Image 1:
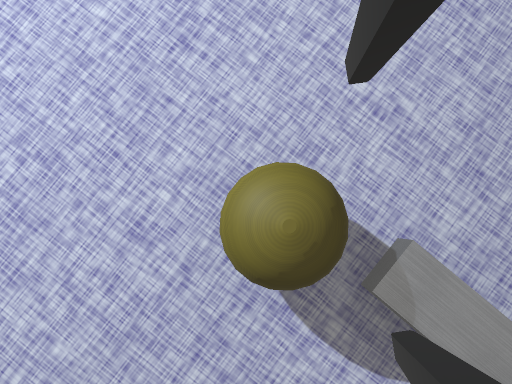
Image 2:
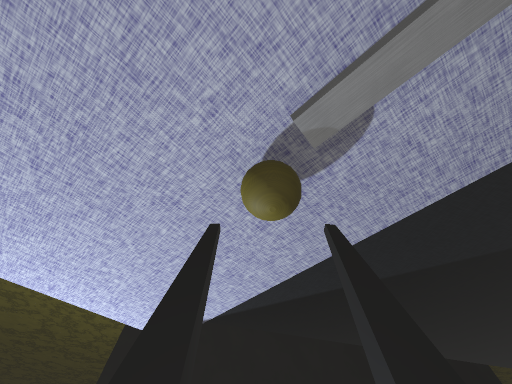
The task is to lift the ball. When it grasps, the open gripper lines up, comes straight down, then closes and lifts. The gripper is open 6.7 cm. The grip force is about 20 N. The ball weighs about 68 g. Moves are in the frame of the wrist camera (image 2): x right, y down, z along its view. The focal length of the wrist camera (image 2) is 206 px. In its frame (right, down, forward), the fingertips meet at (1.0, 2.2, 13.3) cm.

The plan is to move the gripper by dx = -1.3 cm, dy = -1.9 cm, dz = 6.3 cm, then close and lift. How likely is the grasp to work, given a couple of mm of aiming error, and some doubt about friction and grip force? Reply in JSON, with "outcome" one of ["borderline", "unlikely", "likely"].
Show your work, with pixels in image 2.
Open fingertips: (217, 195) and (288, 196)
Their height above the table: 4.0 cm
Way in: a finger hits the ball at (290, 206).
Answer: {"outcome": "unlikely"}

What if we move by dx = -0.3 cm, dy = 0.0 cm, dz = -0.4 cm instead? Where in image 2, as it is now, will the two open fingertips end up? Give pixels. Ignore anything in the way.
(213, 227) and (321, 228)

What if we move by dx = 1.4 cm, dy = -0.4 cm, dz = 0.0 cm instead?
(242, 220) and (346, 221)
